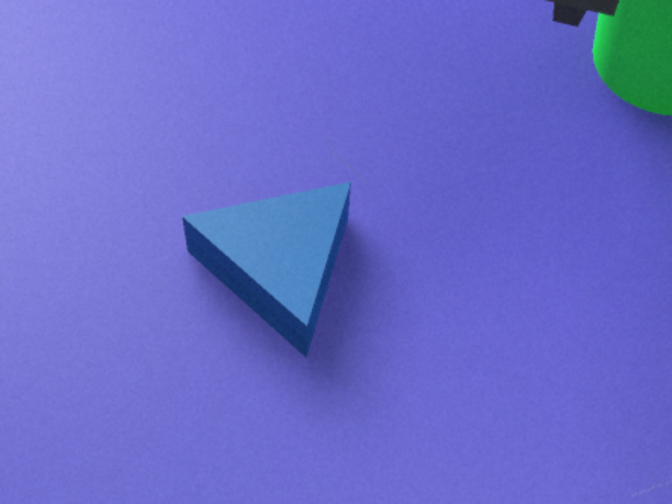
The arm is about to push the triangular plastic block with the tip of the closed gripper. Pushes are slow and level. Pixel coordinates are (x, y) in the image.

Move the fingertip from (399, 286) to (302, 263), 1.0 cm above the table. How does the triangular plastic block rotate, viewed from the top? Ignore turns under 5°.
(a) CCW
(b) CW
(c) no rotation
c
